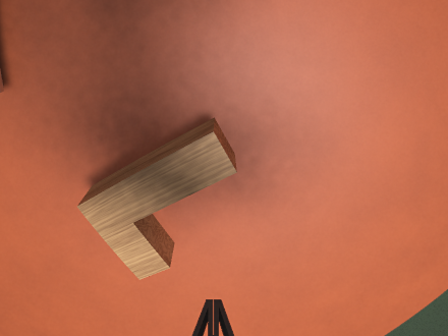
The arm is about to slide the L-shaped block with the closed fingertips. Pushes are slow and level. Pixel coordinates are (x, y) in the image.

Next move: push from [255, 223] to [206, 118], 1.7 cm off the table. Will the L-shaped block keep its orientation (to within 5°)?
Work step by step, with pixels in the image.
In the image, it goes mostly up.
The center of mass is at [149, 199].
The push's line passes right of the center of mass.
Pushing up, right of the center of mass, turns it counterclockwise.
Answer: No.
